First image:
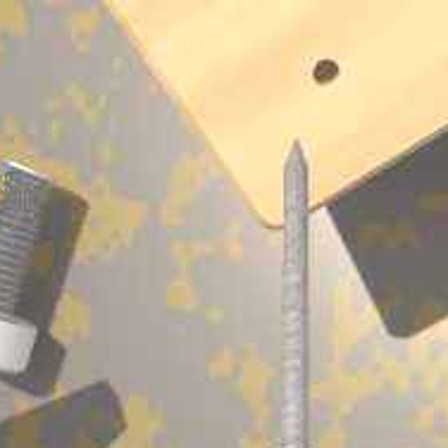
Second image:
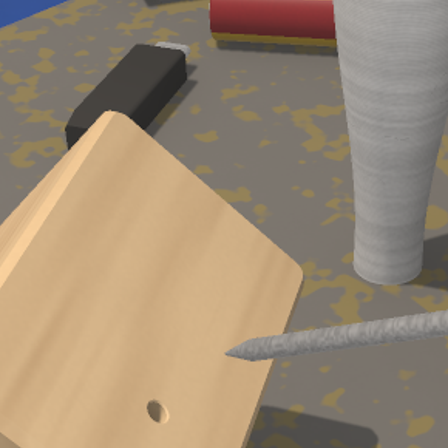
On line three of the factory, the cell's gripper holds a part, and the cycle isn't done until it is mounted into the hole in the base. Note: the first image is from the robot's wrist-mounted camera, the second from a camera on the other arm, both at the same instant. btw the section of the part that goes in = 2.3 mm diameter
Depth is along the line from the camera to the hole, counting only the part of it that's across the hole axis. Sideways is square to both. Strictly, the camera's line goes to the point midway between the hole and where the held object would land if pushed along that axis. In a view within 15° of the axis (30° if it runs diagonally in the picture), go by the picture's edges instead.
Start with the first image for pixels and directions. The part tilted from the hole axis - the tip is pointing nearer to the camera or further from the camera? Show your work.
Tip at (296, 139)
30 mm back along its center line: (295, 410)
If it were straight, that would be at (298, 300)
The difference has a component of 125.9 px further from the camera
At about 10.71 px/mm, that's 125.9 / 10.71 = 11.8 mm
Its tail end leans asin(11.8 / 30) = 23° that way, so its tip points nearer to the camera
Answer: Nearer

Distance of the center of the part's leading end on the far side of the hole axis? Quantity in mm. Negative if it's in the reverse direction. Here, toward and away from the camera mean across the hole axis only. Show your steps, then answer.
The first image: tip at (296, 139), hole at (326, 74)
The second image: tip at (225, 353), hole at (158, 411)
Let g be the gap along the axis, d the offset away from the first image's camera, and s the offset to the right in the first image
s ≈ -3.3 mm
In the first image it looks 5.4 mm out along the axis: 0.35 g + 0.94 d + 0.03 s = 5.4
In the second image it looks 9.2 mm out along the axis: 0.73 g - 0.12 d + 0.67 s = 9.2
Solving: g = 15.6 mm, d = 0.0 mm
Answer: 0.0

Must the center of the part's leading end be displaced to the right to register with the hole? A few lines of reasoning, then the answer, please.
Tip at (296, 139), hole at (326, 74)
Gap along the axis ≈ 15.5 mm
Pushed straight in, it lands at (295, 77)
Its miss has a component of 31.6 px to the left
Scale that way ≈ 9.7 px/mm
Offset = 31.6 / 9.7 = 3.3 mm
Answer: Yes

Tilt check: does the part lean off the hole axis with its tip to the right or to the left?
Right

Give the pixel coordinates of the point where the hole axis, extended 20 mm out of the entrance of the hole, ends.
(331, 156)

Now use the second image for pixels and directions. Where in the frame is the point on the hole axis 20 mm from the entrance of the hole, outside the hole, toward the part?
(270, 323)

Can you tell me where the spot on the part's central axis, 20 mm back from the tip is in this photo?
(388, 331)

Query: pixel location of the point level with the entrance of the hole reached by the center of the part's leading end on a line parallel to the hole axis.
(140, 420)

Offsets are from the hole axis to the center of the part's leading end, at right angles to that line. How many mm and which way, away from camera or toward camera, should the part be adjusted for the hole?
3.2 mm away from the camera.
